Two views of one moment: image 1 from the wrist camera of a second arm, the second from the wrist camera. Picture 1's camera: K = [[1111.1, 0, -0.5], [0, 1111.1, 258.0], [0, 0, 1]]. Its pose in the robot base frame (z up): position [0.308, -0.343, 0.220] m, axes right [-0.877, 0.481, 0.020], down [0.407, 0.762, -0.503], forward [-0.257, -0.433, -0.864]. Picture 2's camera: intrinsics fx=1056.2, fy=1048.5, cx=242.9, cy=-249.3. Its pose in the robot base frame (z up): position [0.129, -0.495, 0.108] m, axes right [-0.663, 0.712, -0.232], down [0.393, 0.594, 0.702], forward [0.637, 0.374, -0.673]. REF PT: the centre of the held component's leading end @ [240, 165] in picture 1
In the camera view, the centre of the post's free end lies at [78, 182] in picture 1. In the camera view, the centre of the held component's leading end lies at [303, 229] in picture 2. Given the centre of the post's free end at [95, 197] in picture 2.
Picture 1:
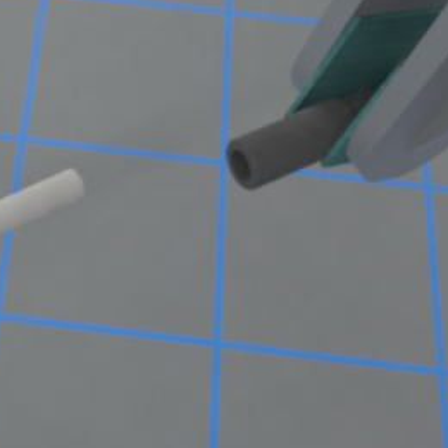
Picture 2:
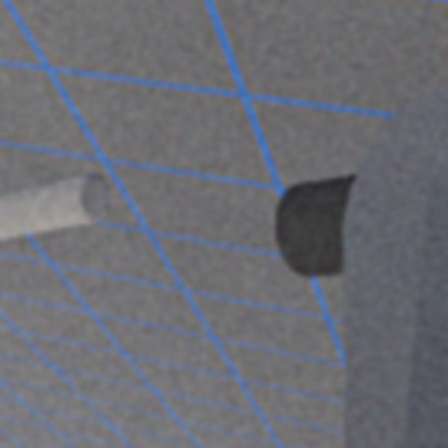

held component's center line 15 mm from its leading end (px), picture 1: [313, 134]
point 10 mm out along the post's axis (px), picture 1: [128, 159]
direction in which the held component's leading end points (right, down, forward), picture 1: [-0.89, 0.38, -0.24]
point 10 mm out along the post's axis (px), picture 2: [145, 186]
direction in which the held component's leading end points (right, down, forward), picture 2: [-0.69, 0.37, 0.62]
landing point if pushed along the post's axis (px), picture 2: [158, 250]
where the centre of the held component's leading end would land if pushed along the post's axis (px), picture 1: [113, 225]
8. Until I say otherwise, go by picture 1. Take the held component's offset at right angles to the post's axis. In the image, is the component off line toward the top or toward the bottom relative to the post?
Toward the bottom
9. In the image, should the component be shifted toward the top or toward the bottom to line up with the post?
Toward the top
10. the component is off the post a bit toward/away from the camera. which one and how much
toward, 6.6 mm
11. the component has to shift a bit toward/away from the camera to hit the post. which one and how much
away, 6.6 mm
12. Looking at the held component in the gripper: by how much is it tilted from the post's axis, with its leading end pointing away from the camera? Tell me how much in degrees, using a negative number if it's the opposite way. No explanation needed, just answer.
1
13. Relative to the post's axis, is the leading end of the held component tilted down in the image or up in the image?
up
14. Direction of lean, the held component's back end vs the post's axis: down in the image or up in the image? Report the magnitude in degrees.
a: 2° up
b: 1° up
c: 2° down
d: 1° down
c
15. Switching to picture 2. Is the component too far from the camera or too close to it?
Too far from the camera, by 8.6 mm.
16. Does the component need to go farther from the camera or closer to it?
Closer to the camera, by 8.6 mm.
